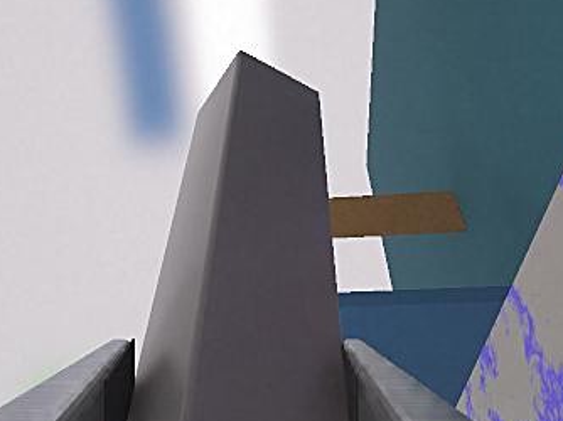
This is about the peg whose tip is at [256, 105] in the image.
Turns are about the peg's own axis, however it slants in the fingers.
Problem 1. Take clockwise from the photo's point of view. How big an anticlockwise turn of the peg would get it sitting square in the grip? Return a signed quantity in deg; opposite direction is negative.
+31

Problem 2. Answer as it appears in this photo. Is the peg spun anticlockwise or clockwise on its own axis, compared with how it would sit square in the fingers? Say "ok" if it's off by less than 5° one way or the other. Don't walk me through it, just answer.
Clockwise

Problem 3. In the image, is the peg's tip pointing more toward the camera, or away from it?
Away
